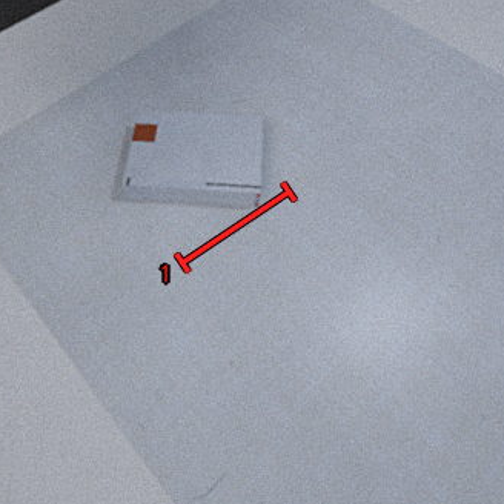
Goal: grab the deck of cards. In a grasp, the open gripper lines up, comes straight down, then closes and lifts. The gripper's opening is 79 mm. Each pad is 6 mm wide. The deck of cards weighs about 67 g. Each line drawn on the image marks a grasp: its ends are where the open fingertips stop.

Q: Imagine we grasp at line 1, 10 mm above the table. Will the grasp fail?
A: Yes
